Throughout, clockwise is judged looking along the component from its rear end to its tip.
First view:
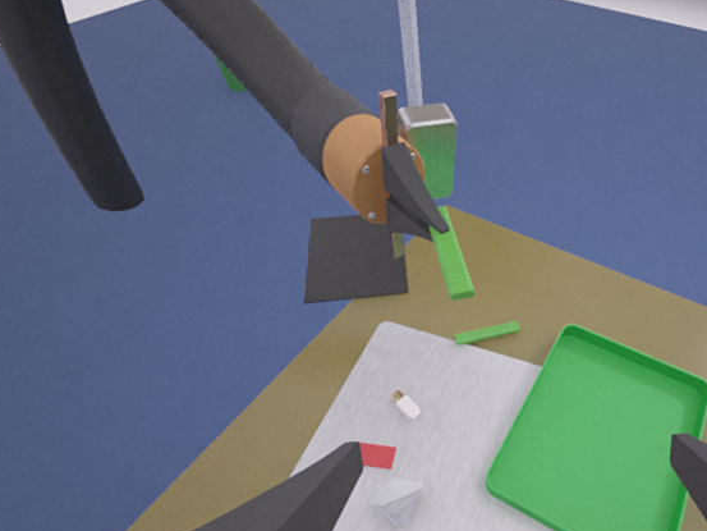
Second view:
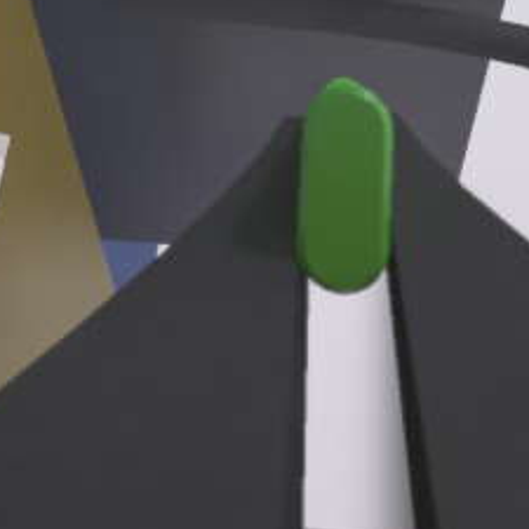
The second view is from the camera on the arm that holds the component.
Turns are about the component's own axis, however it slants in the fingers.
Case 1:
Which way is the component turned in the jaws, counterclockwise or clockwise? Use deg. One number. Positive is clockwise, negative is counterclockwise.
+5
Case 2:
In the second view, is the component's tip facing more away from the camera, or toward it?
away
